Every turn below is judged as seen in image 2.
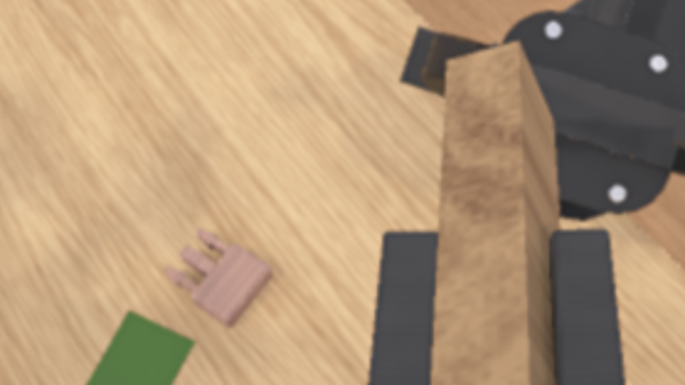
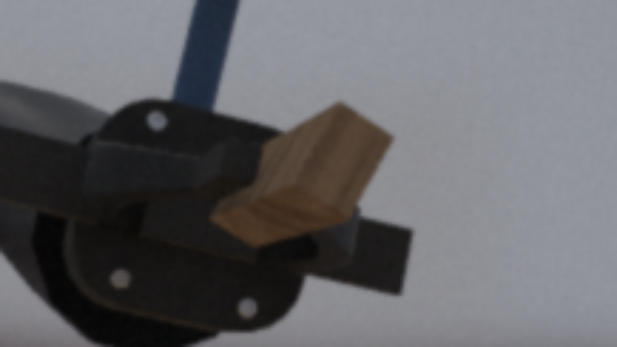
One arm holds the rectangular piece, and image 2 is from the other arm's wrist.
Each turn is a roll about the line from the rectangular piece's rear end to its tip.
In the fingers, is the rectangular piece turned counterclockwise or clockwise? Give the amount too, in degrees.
Clockwise, 18.7°
